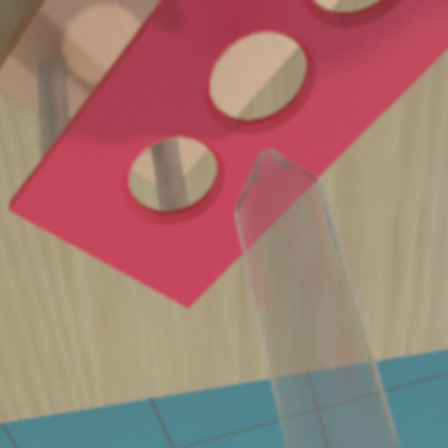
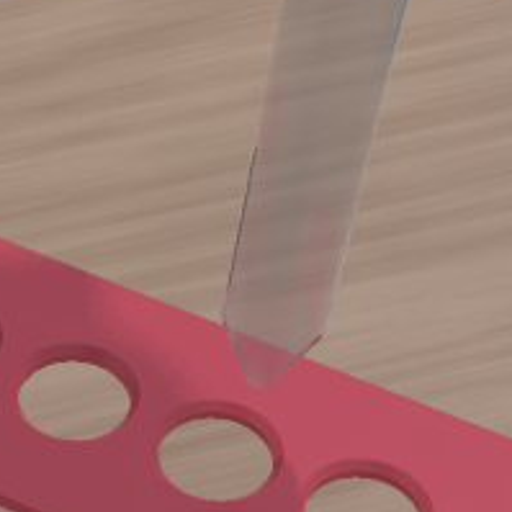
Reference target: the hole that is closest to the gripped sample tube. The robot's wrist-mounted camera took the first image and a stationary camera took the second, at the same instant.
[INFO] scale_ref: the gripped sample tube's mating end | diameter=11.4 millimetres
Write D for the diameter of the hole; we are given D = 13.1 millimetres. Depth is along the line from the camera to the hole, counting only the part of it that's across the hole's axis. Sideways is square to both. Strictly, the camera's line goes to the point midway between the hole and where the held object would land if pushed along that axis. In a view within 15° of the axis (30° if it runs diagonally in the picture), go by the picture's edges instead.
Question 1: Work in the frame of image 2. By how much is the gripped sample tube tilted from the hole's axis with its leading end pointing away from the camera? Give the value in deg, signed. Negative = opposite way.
-1
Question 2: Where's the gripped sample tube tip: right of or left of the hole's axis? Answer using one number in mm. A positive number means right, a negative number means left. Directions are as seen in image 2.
3
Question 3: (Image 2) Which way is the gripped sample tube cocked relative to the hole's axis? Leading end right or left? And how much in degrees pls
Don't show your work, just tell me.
left, 1°
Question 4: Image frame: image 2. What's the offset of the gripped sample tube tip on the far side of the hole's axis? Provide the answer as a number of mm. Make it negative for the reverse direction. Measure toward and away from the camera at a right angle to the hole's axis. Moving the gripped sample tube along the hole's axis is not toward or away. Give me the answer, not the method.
1
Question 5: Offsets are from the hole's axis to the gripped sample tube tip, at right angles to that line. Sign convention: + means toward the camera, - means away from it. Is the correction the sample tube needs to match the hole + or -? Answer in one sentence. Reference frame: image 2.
The correction is +.
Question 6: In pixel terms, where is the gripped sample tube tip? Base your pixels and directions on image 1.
(267, 158)
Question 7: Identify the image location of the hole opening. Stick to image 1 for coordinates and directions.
(259, 84)
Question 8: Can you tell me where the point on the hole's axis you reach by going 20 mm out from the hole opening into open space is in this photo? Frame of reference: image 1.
(282, 172)
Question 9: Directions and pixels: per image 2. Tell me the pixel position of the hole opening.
(216, 449)
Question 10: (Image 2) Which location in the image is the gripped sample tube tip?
(260, 379)
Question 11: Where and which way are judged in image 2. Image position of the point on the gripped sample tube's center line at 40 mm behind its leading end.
(321, 100)
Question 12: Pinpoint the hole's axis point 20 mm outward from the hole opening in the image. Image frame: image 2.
(237, 330)
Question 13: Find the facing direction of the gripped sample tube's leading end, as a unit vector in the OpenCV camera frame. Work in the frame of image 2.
[0.02, 0.60, 0.80]
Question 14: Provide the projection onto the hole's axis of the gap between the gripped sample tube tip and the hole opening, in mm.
12 mm
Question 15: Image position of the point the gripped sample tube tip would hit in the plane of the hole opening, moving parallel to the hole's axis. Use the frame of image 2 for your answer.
(247, 447)
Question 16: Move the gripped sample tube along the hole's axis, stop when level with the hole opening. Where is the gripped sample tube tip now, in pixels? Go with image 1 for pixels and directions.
(254, 107)
